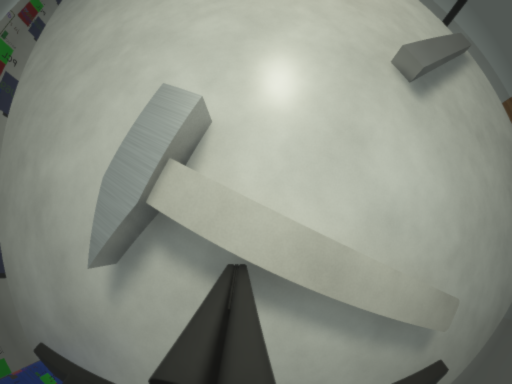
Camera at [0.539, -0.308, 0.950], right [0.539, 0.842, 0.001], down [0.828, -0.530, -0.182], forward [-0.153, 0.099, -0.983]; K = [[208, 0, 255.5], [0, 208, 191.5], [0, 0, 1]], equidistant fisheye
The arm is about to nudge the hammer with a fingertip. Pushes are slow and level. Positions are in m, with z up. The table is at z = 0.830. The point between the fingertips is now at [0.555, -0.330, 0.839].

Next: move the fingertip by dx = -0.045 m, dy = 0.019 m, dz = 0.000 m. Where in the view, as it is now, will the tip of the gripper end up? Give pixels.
[223, 188]

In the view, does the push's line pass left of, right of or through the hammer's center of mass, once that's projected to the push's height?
Right of it

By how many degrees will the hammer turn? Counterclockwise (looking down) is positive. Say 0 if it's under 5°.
32
